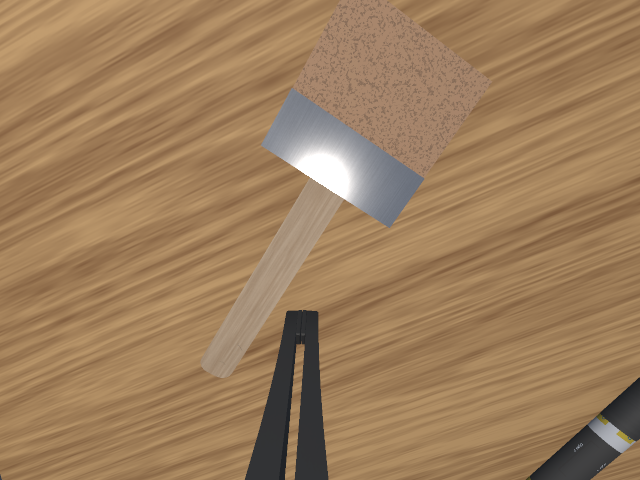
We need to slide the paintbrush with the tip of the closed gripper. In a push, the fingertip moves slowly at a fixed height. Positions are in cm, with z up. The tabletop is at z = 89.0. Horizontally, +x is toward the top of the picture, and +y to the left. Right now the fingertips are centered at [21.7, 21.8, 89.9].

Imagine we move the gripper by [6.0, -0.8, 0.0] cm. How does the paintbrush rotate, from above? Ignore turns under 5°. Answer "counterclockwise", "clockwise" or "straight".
clockwise

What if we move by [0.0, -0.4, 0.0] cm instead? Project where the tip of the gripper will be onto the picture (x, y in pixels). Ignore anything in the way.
[309, 314]

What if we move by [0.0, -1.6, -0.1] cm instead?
[333, 313]

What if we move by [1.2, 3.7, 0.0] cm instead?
[229, 293]
